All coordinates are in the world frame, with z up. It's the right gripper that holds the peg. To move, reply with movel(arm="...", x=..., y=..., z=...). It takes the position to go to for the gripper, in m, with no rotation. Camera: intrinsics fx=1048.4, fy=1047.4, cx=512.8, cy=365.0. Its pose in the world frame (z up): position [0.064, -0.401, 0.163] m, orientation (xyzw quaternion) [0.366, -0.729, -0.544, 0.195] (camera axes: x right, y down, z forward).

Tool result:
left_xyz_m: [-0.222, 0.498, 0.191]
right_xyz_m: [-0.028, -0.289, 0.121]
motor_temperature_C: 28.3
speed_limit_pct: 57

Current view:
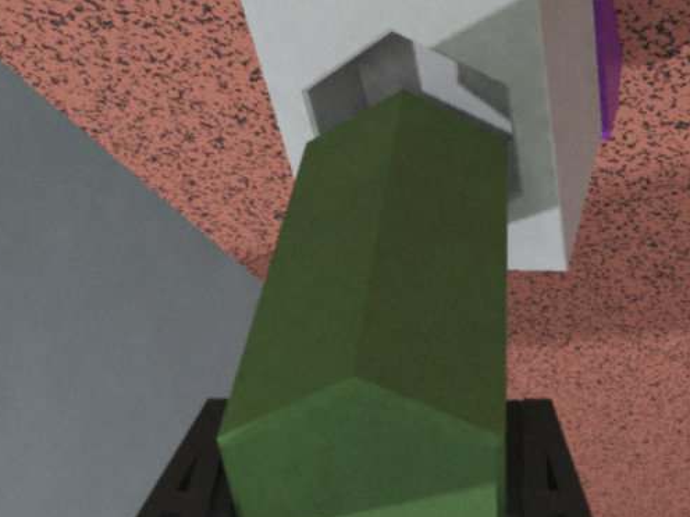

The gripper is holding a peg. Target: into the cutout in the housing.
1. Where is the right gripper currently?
[-0.028, -0.289, 0.121]
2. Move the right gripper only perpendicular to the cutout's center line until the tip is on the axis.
movel(arm="right", x=-0.024, y=-0.291, z=0.119)
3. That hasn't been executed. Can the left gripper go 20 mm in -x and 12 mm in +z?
movel(arm="left", x=-0.242, y=0.498, z=0.203)
